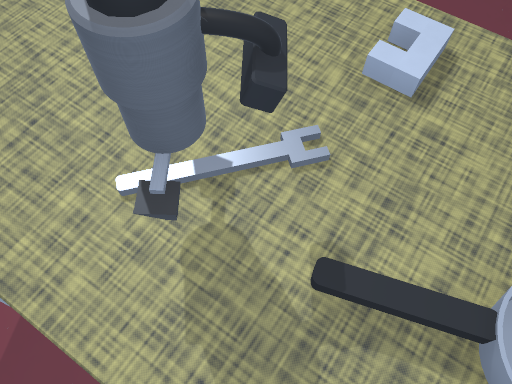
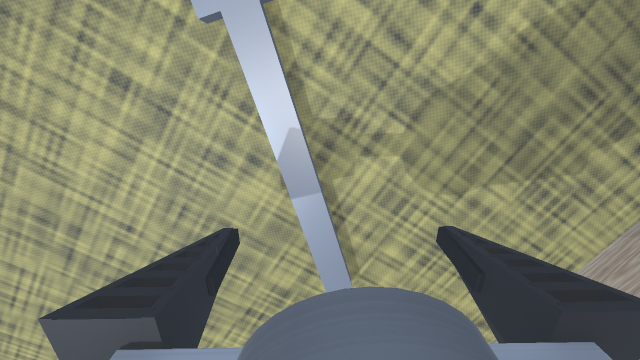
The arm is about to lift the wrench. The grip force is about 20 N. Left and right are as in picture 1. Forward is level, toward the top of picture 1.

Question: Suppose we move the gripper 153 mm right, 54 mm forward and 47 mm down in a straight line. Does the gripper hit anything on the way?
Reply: Yes
